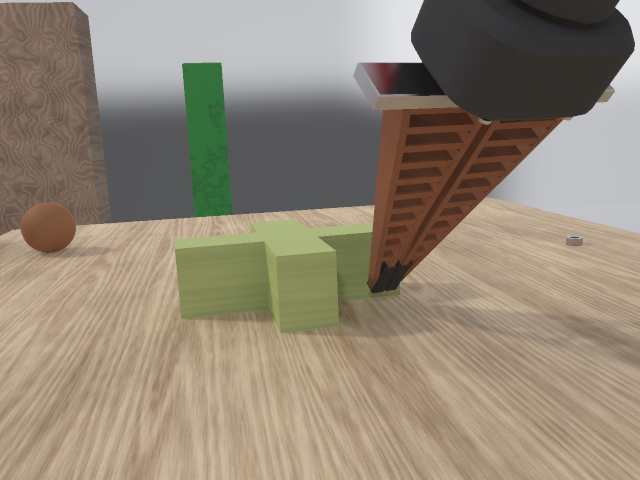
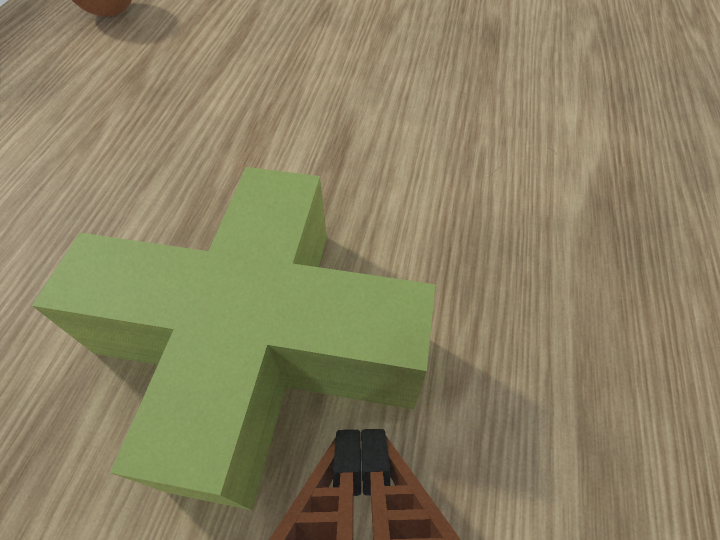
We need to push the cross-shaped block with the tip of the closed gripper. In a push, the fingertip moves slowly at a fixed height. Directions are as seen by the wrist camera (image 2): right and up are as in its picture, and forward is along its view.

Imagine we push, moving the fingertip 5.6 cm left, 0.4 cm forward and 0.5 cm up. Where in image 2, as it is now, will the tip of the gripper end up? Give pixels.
(175, 417)

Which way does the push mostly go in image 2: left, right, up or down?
left

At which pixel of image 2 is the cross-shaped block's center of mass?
(248, 322)

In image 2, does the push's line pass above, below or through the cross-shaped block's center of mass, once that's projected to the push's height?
Below it

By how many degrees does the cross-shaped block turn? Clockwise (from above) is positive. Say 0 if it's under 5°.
33
